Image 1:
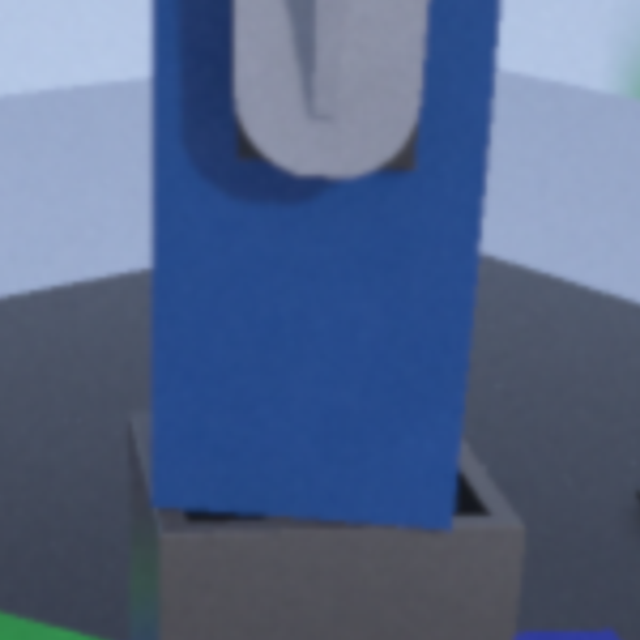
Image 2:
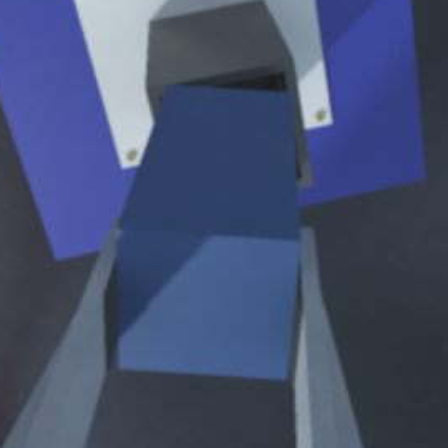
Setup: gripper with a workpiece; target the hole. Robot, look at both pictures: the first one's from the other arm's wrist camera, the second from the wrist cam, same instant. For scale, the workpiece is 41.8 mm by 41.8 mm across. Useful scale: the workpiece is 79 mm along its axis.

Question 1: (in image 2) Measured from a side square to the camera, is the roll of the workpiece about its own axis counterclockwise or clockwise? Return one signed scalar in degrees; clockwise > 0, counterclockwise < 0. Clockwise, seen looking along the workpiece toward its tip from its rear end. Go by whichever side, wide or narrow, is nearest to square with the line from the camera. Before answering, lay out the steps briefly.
Across its tip, its midline runs from (166, 139) to (286, 147)
Square to the camera, that would run from (166, 135) to (286, 150)
So it's rolled about 4° counterclockwise
Final answer: -4
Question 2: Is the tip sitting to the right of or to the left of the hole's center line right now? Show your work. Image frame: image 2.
Tip at (226, 143), hole at (233, 139)
Gap along the axis ≈ 3.7 mm
Pushed straight in, it lands at (225, 138)
Its miss has a component of 7.3 px left
Scale that way ≈ 2.84 px/mm
Offset = 7.3 / 2.84 = 2.6 mm
Final answer: Left
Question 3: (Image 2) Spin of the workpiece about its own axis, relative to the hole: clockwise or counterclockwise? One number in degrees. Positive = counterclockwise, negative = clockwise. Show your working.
Across its tip, its midline runs from (166, 139) to (286, 147)
Matched to the hole, that would run from (168, 151) to (286, 135)
So it's rolled about 13° clockwise
Final answer: -13
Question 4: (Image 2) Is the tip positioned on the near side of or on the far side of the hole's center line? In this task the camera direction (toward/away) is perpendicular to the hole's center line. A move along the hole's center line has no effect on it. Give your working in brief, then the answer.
Image 2: tip at (226, 143), hole at (233, 139)
Image 1: tip at (310, 445), hole at (314, 462)
Let g be the gap along the axis, d the offset away from image 2's camera, and s the offset to the right in image 2
s ≈ -2.6 mm
In image 2 it looks 0.7 mm out along the axis: 0.48 g + 0.88 d + 0.01 s = 0.7
In image 1 it looks 2.5 mm out along the axis: 0.93 g + 0.06 d + 0.35 s = 2.5
Solving: g = 3.7 mm, d = -1.2 mm
Final answer: Near side
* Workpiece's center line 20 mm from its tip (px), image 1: (316, 324)
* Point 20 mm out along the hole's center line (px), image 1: (319, 336)
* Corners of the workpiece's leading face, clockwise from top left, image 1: (186, 373), (449, 393), (451, 530), (151, 506)
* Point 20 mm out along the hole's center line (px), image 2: (239, 168)
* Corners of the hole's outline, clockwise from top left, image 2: (158, 97), (284, 71), (302, 178), (185, 204)
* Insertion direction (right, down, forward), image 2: [-0.12, -0.36, 0.92]
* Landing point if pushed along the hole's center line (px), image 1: (309, 469)
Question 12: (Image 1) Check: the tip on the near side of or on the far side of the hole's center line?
Near side
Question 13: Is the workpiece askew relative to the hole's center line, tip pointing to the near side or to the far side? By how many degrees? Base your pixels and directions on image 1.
9° to the far side
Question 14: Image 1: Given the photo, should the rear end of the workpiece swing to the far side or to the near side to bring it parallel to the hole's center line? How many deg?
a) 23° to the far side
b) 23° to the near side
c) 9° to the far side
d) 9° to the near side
c
